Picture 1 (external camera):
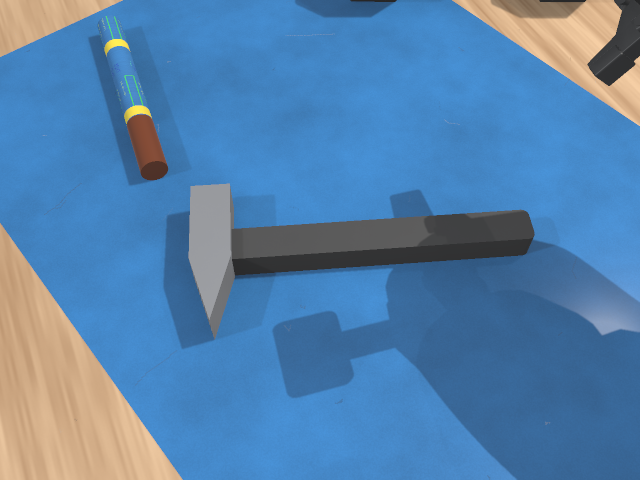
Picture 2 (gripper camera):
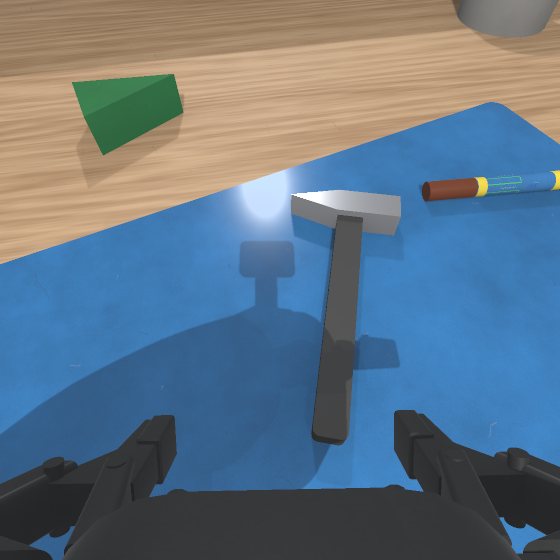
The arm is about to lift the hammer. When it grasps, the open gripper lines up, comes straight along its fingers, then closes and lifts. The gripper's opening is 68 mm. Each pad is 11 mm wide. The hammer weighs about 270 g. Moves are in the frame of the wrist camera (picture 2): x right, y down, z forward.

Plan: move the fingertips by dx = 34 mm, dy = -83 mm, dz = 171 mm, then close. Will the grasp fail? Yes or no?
No
